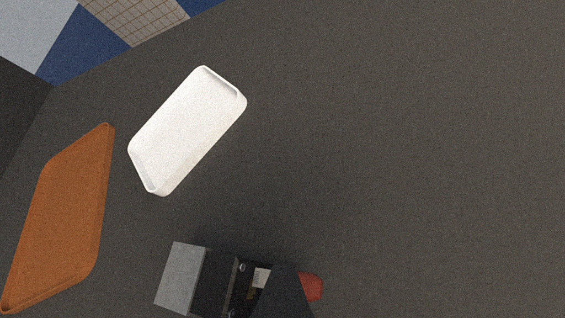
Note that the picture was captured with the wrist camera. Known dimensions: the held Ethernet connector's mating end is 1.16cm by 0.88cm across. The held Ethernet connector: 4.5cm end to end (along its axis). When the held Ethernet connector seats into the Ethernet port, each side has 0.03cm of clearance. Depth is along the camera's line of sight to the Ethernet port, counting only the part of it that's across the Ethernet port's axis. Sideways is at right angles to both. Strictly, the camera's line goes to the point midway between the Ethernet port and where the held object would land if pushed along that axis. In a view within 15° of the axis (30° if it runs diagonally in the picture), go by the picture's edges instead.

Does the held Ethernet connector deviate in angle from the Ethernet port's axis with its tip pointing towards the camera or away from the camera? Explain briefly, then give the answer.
If it were straight, the held Ethernet connector would be seen about 58° from end-on
It's seen about 65° from end-on
Its rear end leans 65 - 58 = 7° away from the camera, so its tip points towards the camera
So: towards
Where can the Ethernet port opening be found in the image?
(251, 289)
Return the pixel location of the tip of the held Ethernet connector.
(255, 276)
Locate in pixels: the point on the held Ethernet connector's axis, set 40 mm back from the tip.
(313, 287)
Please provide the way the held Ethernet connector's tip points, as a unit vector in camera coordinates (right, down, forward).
[-0.93, -0.01, 0.36]
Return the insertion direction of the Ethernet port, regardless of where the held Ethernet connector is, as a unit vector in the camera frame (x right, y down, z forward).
[-0.88, 0.02, 0.48]
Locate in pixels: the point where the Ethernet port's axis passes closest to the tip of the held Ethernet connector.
(252, 289)
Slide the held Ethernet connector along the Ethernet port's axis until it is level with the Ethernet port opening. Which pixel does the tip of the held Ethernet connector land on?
(254, 276)
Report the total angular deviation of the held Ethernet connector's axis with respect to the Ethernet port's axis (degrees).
8°
